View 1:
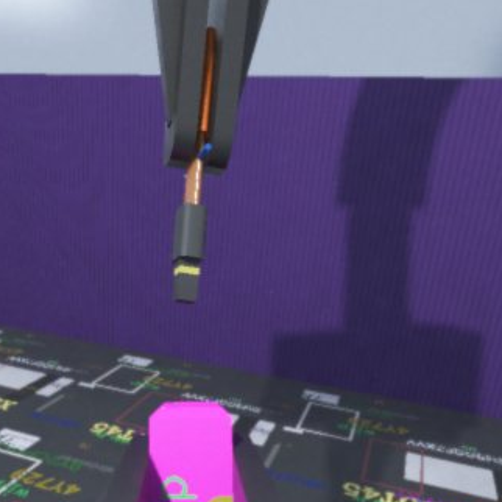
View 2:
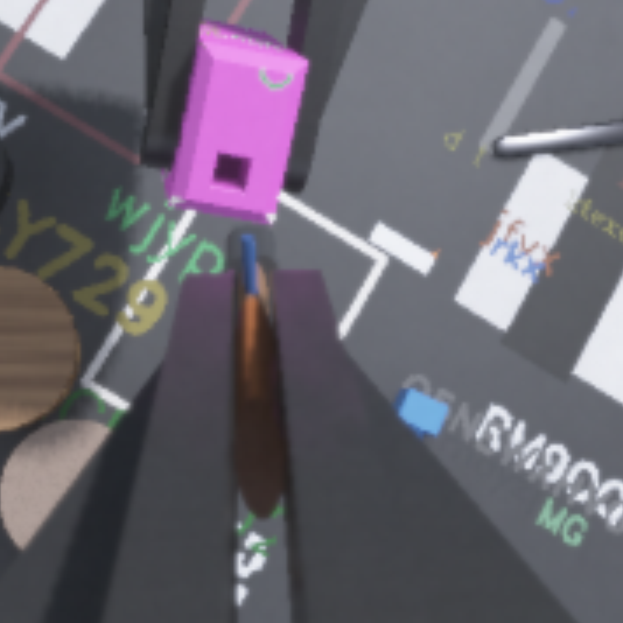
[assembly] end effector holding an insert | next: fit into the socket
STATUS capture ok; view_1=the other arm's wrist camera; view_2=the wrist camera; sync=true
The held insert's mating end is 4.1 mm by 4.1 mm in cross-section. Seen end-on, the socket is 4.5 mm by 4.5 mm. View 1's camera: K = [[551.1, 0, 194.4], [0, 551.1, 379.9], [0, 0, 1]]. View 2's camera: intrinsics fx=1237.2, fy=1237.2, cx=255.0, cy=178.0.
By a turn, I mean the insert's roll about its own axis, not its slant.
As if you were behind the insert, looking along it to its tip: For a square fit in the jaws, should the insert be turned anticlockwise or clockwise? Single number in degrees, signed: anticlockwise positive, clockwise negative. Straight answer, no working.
-2
